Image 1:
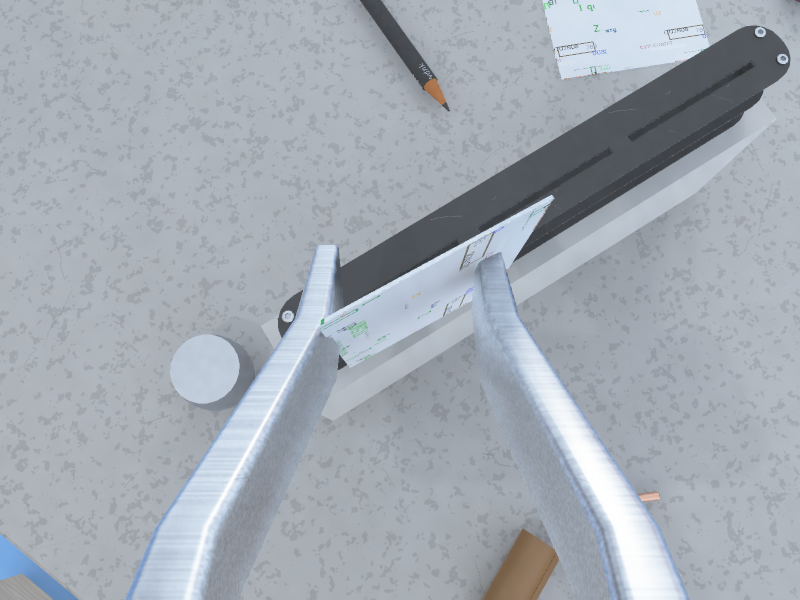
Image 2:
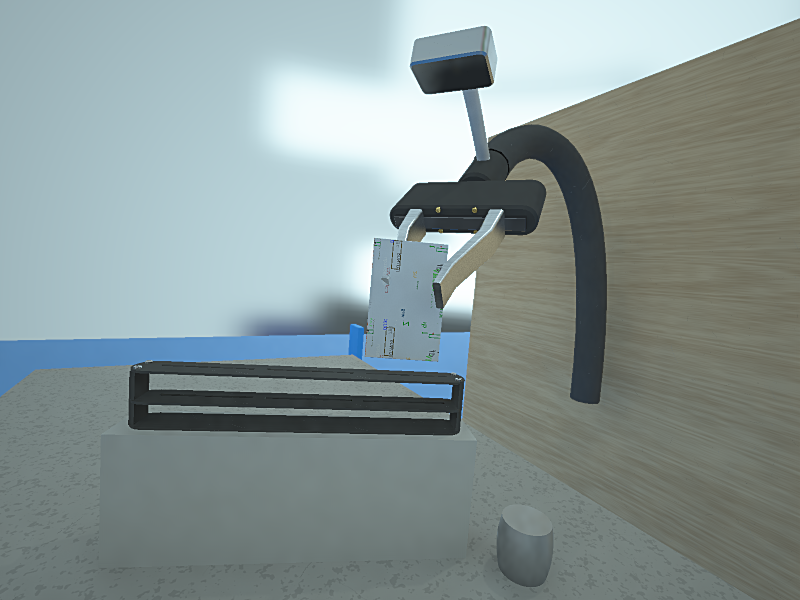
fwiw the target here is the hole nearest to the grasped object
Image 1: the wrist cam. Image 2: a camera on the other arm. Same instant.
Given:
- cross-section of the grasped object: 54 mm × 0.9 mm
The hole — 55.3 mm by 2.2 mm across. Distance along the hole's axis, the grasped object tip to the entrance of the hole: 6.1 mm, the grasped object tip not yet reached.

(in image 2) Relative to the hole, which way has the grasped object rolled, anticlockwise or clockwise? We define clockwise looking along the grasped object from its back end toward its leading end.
Clockwise
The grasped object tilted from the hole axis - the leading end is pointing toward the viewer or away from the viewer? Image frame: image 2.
Toward
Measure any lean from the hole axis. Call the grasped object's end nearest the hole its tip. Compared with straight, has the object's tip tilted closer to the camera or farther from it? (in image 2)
Closer to the camera.
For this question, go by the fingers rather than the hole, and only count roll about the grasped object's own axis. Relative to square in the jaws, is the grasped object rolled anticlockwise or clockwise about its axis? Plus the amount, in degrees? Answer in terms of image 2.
29.2 deg anticlockwise
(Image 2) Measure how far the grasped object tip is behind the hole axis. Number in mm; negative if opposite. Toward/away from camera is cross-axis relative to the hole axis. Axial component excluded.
18.5
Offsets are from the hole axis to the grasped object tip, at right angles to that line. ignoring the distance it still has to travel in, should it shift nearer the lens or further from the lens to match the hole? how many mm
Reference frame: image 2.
nearer the lens, 18.5 mm
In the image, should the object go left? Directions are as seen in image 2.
No
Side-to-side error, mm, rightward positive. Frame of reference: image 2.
-4.2 mm
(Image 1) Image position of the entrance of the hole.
(389, 284)
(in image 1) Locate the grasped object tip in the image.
(423, 325)
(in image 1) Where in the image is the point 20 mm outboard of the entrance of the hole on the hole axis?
(387, 268)
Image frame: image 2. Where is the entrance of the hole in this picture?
(406, 374)
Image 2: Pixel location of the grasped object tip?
(401, 359)
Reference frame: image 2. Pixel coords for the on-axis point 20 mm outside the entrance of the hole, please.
(408, 345)
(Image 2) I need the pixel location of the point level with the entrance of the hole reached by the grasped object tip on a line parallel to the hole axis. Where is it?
(401, 367)
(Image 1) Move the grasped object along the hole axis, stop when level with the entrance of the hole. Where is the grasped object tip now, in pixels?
(423, 329)
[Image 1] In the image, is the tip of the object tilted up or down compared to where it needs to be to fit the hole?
up
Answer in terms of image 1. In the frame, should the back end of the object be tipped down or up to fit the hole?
up
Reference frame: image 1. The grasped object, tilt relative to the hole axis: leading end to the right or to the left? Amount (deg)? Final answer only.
0.5 deg left
